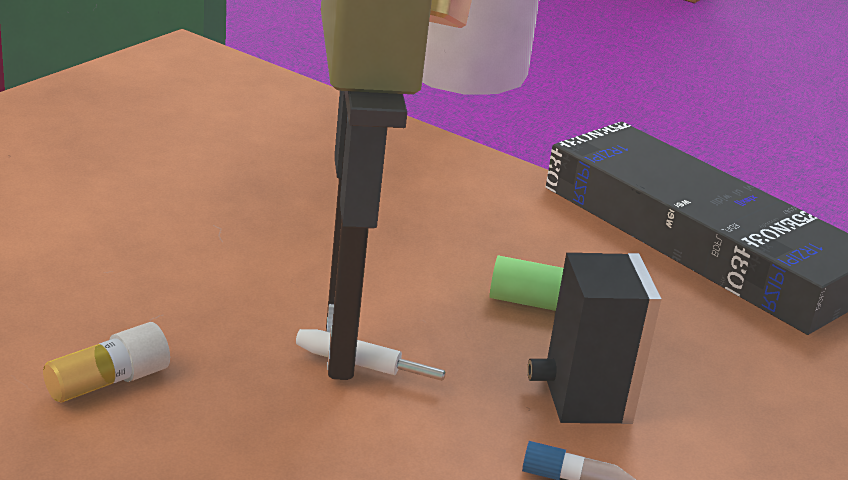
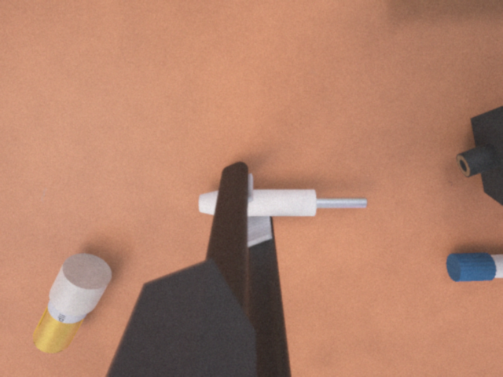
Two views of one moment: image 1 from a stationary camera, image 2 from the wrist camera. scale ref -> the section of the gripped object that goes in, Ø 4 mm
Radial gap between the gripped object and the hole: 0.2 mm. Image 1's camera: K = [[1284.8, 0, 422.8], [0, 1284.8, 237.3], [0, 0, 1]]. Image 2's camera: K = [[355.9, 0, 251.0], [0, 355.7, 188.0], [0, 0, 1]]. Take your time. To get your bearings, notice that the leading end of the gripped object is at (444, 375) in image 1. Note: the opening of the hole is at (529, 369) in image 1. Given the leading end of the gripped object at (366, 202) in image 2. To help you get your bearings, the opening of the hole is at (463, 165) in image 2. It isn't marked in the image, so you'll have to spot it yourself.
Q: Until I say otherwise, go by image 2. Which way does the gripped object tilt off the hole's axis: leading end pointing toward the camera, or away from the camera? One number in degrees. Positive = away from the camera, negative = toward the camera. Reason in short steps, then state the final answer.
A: If it were straight, the gripped object would be seen about 84° from end-on
It's seen about 72° from end-on
Its tail end leans 84 - 72 = 12° toward the camera, so its leading end points away from the camera
Final answer: 12
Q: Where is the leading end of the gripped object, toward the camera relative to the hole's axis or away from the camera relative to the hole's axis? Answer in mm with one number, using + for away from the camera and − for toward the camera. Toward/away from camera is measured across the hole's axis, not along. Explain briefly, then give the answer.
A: Image 2: leading end at (366, 202), hole at (463, 165)
Image 1: leading end at (444, 375), hole at (529, 369)
Let g be the gap along the axis, d the offset away from image 2's camera, and s the offset downward in image 2
s ≈ 0.3 mm
In image 2 it looks 30.7 mm out along the axis: 0.94 g + 0.34 d = 30.7
In image 1 it looks 2.6 mm across the axis (down is positive): 1.0 d + 0.08 s = 2.6
Solving: g = 31.7 mm, d = 2.6 mm
Final answer: 2.6
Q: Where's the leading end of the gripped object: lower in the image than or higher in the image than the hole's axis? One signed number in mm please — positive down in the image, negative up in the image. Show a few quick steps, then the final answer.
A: Leading end at (366, 202), hole at (463, 165)
Gap along the axis ≈ 31.7 mm
Pushed straight in, it lands at (460, 167)
Its miss has a component of 0.9 px down in the image
Scale that way ≈ 3.14 px/mm
Offset = 0.9 / 3.14 = 0.3 mm
Final answer: 0.3
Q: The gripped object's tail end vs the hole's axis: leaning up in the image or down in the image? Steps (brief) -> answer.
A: Leading end at (366, 202)
50 mm back along its center line: (220, 203)
If it were straight, that would be at (234, 251)
The difference has a component of 47.7 px up in the image
At about 2.82 px/mm, that's 47.7 / 2.82 = 16.9 mm
Its tail end leans asin(16.9 / 50) = 20° that way, so its leading end points down in the image
Final answer: Up
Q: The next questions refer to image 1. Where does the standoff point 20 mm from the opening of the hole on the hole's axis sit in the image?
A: (476, 369)
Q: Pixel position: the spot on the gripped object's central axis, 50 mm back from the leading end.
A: (316, 341)
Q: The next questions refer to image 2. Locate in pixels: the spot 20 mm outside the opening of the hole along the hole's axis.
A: (401, 188)
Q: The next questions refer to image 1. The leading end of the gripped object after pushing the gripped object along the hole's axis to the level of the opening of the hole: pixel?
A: (529, 376)
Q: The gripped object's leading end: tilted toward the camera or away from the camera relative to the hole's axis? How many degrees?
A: Toward, 19°
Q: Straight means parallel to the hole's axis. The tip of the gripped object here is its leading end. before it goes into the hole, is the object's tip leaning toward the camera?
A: yes
